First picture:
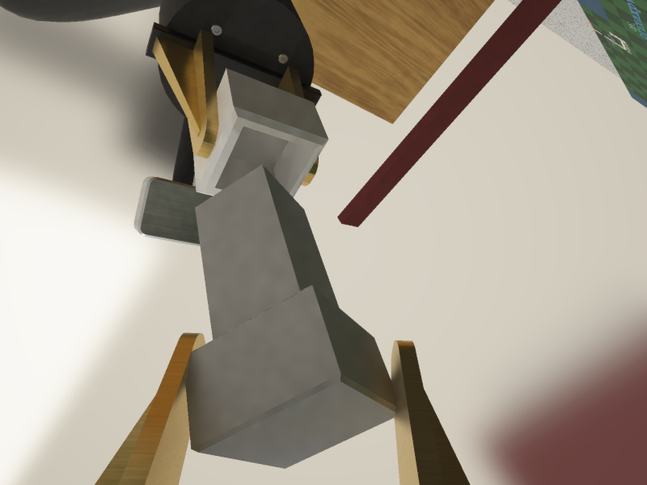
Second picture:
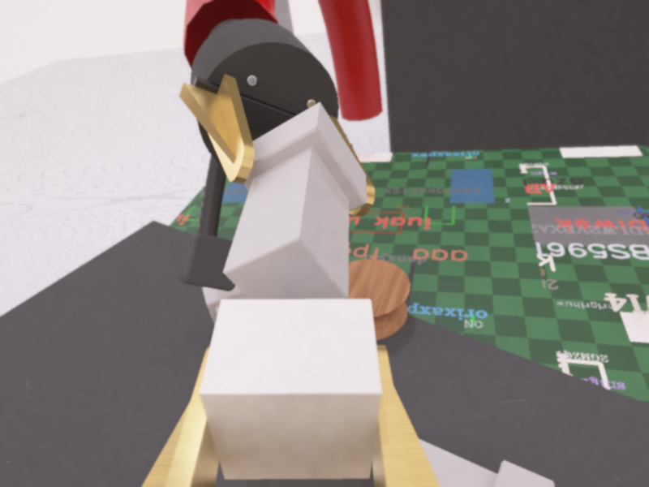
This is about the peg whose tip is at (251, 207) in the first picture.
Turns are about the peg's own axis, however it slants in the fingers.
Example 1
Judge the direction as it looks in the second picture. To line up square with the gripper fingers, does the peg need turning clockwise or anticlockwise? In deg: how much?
anticlockwise, 30°
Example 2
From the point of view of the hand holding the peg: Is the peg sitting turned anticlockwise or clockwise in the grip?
anticlockwise
